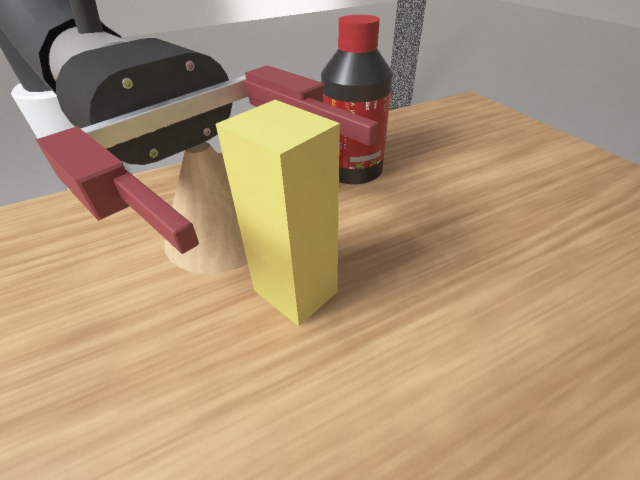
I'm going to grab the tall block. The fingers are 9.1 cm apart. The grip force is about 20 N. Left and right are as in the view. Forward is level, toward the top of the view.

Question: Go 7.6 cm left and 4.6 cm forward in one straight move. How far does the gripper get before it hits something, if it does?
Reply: All the way
